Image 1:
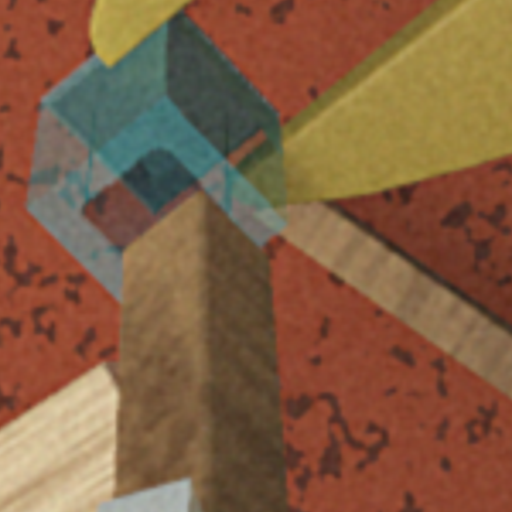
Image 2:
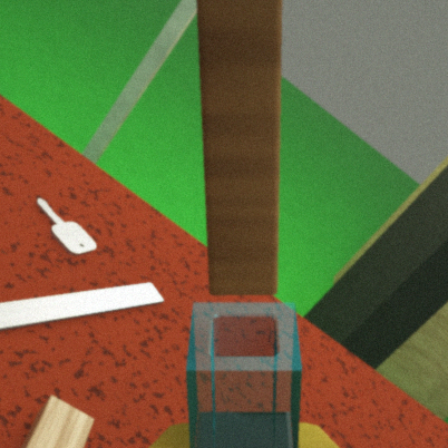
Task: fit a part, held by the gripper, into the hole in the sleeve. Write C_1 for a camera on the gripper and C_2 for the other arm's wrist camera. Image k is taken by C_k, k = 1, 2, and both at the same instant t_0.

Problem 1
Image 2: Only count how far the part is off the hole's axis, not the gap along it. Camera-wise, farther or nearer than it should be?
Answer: Nearer
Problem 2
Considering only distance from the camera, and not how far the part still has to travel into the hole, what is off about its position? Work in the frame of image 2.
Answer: It is too close to the camera
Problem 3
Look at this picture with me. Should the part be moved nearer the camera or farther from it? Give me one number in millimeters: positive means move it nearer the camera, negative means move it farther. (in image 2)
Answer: -5 mm
